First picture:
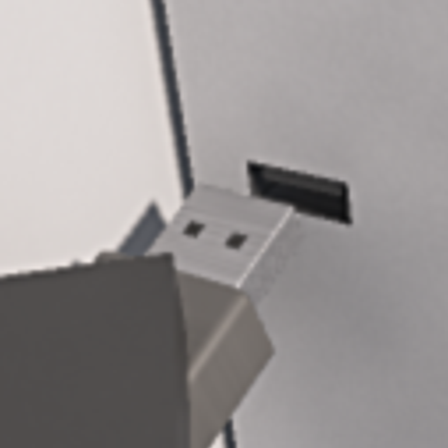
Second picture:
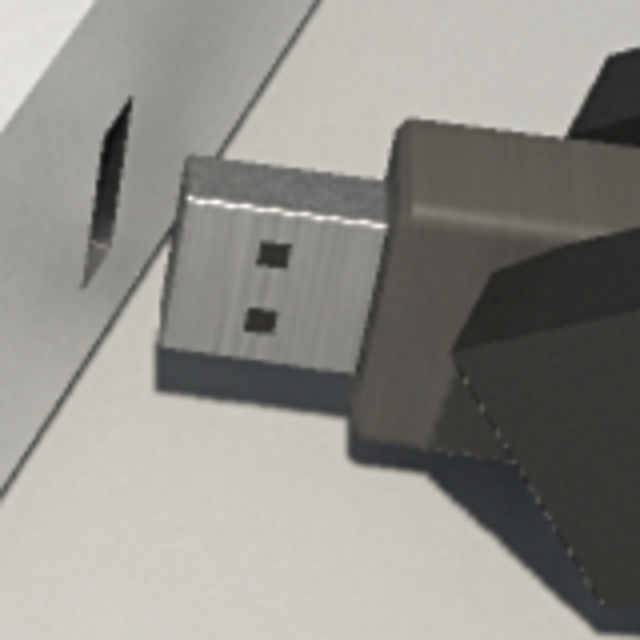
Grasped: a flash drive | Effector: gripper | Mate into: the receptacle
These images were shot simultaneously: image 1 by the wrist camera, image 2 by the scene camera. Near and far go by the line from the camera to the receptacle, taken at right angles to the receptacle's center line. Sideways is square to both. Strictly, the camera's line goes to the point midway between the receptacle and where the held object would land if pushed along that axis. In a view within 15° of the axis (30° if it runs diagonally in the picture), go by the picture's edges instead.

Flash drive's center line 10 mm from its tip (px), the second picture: (340, 273)
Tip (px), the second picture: (172, 250)
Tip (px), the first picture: (251, 208)
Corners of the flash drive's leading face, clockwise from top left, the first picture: (197, 181), (294, 205), (307, 235), (212, 211)
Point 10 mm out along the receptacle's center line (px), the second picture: (265, 248)
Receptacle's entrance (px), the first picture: (298, 192)
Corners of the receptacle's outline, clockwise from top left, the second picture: (133, 91), (111, 248), (81, 294), (103, 136)

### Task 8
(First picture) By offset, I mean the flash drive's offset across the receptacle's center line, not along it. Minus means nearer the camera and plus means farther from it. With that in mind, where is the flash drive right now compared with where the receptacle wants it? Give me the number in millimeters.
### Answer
+2 mm

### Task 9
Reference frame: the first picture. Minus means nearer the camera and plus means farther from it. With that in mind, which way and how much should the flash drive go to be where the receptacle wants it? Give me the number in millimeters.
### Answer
-2 mm
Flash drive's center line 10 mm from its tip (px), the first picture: (198, 282)
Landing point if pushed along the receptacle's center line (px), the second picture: (102, 226)
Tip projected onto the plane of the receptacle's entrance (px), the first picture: (277, 187)
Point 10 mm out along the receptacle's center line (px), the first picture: (240, 240)

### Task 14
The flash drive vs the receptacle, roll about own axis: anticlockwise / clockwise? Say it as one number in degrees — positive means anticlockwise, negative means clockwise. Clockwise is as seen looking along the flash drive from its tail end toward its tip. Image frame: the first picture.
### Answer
0

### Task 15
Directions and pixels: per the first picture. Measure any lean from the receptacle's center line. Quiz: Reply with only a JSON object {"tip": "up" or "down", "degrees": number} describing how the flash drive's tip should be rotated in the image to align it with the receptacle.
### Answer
{"tip": "down", "degrees": 14}

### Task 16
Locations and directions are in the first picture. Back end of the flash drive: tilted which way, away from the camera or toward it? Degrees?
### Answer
Away from the camera, 14°

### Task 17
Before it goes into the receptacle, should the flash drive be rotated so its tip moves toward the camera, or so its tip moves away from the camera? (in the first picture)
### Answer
It should be rotated so its tip moves away from the camera.
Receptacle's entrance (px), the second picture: (107, 193)
